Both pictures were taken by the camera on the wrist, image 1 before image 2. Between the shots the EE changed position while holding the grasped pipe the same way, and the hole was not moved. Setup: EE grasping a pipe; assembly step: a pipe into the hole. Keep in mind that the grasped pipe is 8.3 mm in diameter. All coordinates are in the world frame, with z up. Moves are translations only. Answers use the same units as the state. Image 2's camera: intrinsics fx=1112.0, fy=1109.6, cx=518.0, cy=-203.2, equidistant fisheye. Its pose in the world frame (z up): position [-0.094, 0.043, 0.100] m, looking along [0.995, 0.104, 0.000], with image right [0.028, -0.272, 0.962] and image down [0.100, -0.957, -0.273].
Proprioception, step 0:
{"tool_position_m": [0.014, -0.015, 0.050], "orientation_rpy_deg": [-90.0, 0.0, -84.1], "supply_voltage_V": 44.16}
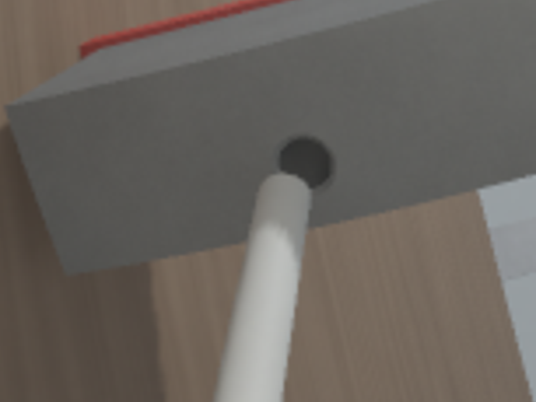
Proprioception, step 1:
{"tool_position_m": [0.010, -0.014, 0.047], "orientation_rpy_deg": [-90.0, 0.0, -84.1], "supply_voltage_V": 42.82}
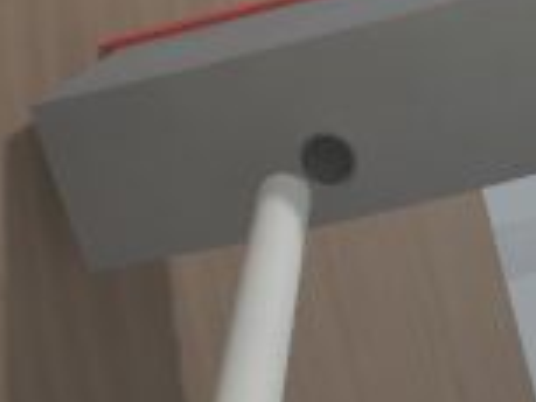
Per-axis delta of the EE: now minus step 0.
[-0.004, 0.001, -0.003]
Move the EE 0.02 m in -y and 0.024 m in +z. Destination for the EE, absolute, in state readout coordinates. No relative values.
[0.010, -0.034, 0.071]
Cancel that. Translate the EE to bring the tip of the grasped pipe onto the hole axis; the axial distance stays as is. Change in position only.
[0.000, 0.001, 0.006]
